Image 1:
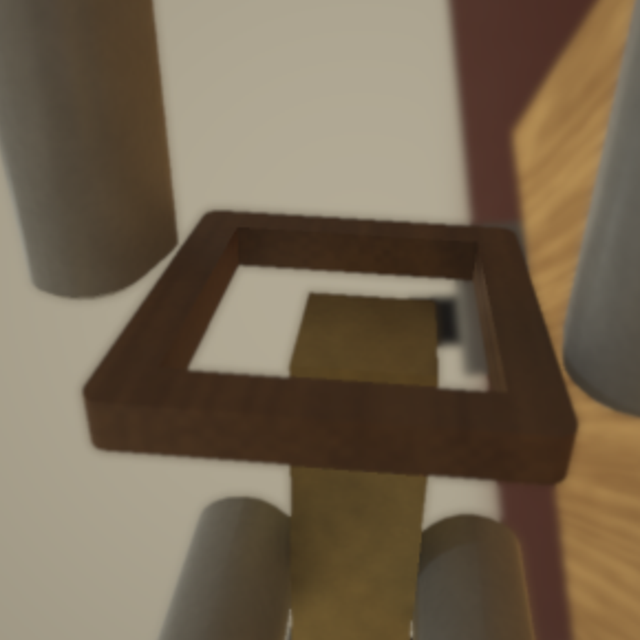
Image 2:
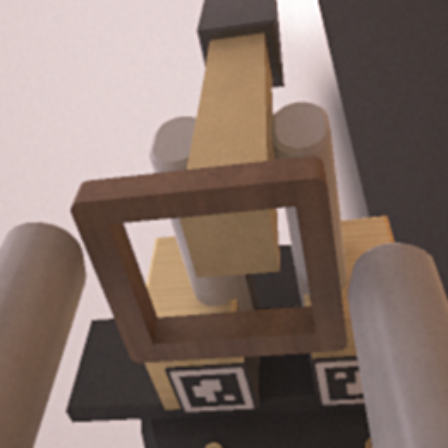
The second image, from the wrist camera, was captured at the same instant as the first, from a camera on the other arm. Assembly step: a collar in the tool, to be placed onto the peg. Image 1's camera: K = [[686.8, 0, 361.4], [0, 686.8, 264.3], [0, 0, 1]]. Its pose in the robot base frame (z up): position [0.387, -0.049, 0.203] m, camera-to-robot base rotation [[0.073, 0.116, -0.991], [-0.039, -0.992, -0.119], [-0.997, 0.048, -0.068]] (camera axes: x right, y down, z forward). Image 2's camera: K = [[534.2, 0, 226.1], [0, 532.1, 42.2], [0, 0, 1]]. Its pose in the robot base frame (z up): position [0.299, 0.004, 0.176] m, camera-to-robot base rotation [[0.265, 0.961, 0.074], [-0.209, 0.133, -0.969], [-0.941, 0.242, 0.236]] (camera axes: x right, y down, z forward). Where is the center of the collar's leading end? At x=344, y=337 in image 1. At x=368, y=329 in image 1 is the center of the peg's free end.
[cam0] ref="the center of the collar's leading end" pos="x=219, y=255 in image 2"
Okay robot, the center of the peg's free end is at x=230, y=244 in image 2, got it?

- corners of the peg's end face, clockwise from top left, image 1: x=308, y=291, x=435, y=300, x=439, y=375, x=288, y=365
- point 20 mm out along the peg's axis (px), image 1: x=380, y=94
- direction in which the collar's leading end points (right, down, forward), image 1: [-0.04, 0.89, 0.45]
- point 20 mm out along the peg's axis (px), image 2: x=221, y=400
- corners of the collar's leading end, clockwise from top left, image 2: x=77, y=179, x=322, y=153, x=344, y=322, x=138, y=336
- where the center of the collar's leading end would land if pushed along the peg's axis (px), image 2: x=219, y=254
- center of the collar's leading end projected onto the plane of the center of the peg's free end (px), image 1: x=344, y=339
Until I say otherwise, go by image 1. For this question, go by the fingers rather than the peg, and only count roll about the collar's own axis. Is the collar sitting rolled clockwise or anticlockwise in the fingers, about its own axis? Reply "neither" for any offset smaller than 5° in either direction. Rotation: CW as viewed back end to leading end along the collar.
anticlockwise
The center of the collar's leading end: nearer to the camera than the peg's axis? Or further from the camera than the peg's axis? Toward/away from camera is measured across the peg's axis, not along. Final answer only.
nearer
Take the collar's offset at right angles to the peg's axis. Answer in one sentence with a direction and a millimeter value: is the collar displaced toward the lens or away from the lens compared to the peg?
It is displaced 1.7 mm toward the lens.
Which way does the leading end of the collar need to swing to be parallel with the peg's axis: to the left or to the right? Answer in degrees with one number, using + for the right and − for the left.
0.0
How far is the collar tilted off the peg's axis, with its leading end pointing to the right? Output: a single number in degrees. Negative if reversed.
0.0
